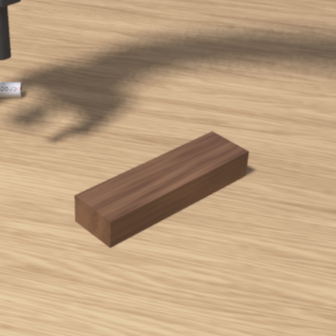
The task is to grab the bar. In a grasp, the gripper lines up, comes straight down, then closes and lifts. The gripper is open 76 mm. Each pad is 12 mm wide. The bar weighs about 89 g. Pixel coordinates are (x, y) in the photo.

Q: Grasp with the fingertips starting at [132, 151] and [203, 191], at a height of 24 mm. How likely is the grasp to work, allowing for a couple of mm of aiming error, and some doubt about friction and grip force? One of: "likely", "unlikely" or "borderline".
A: borderline
